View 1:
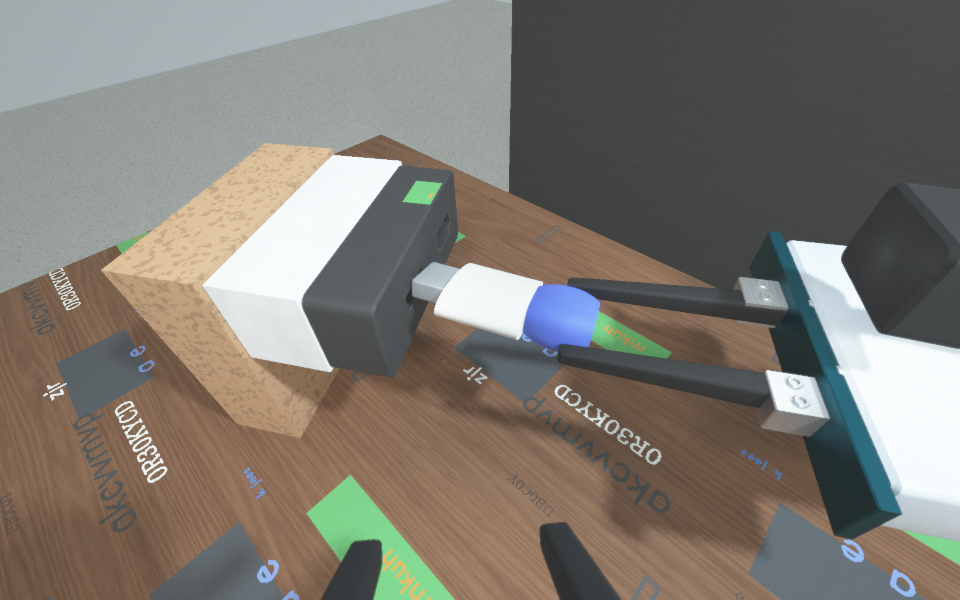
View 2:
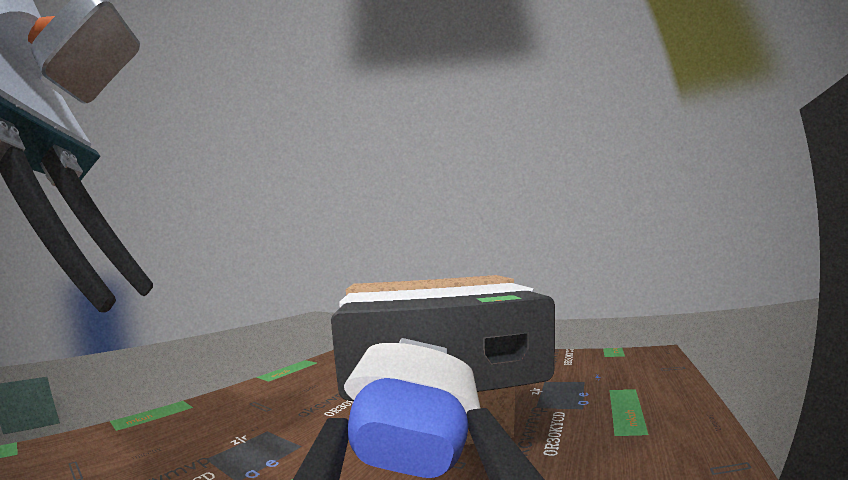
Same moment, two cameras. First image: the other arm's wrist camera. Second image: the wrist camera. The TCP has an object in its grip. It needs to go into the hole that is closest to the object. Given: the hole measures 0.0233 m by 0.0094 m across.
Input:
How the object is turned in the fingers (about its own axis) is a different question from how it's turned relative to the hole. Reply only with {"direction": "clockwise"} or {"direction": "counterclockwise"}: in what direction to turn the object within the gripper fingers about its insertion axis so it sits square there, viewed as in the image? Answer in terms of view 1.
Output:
{"direction": "counterclockwise"}

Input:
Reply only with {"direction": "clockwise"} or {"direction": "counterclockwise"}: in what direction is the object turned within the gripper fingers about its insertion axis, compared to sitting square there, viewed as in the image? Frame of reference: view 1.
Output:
{"direction": "clockwise"}

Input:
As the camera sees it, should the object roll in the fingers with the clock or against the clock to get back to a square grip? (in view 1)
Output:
against the clock

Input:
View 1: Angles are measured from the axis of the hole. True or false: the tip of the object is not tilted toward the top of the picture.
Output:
False

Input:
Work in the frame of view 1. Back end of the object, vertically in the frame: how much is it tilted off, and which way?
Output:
7°, down

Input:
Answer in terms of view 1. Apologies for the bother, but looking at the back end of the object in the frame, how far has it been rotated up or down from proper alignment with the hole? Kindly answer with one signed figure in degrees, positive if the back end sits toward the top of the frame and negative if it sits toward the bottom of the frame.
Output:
-7°

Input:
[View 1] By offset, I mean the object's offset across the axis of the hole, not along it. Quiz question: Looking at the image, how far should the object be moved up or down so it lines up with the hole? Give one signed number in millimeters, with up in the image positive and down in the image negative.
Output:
-5.3 mm

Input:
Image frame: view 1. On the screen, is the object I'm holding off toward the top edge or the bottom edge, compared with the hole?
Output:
top

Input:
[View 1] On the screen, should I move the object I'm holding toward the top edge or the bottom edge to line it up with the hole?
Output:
bottom

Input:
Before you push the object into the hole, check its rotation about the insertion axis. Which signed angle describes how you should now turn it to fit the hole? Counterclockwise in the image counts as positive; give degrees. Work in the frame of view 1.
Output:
+16°

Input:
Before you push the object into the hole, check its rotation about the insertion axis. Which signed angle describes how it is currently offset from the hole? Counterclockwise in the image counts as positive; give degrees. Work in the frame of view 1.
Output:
-16°

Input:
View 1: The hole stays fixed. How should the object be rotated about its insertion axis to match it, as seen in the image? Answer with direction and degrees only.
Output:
counterclockwise 16 degrees

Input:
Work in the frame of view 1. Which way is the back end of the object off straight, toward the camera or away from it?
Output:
Toward the camera, by 4°.
